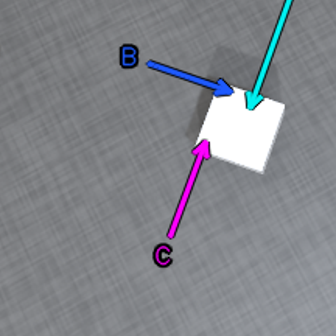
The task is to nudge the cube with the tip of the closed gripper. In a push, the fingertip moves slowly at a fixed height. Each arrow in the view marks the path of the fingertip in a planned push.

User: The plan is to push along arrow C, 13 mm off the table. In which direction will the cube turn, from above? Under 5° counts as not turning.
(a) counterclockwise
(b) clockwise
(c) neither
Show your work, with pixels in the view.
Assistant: The push goes from [170, 236] to [205, 142].
In the view, it goes mostly up.
The center of mass is at [242, 130].
The push's line passes left of the center of mass.
Pushing up, left of the center of mass, turns it clockwise.
Answer: b
